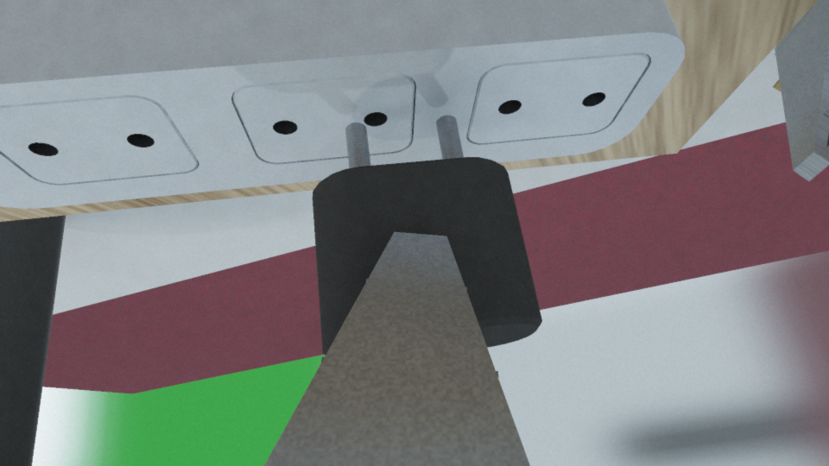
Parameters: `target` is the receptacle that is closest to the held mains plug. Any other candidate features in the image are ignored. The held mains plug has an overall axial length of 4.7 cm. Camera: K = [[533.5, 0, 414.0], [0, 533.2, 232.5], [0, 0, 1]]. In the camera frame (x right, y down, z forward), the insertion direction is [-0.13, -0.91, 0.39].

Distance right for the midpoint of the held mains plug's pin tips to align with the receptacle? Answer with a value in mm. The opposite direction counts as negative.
-14.7
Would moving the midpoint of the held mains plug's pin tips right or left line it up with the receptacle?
left
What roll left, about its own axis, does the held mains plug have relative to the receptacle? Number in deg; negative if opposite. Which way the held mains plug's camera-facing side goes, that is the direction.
-1
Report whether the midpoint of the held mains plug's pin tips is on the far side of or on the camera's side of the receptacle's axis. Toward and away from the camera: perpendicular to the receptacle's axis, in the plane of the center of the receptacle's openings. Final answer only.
camera's side
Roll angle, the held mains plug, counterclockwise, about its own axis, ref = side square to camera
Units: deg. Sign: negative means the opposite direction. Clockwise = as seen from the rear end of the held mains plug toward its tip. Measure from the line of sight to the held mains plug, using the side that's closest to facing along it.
-7
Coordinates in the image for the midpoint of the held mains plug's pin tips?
(401, 123)
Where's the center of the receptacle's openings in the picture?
(330, 123)
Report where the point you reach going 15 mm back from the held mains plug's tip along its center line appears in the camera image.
(410, 186)
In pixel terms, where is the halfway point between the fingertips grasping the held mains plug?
(416, 279)
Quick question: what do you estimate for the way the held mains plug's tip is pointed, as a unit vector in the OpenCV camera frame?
[-0.13, -0.91, 0.39]
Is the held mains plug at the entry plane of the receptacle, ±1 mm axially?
no
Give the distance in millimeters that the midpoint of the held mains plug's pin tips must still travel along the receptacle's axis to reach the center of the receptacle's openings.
2.6 mm
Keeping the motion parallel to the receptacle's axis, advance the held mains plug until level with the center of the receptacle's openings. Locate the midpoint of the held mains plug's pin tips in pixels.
(399, 113)
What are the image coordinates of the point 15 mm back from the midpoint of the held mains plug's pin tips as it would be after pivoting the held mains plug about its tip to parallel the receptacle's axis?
(410, 186)
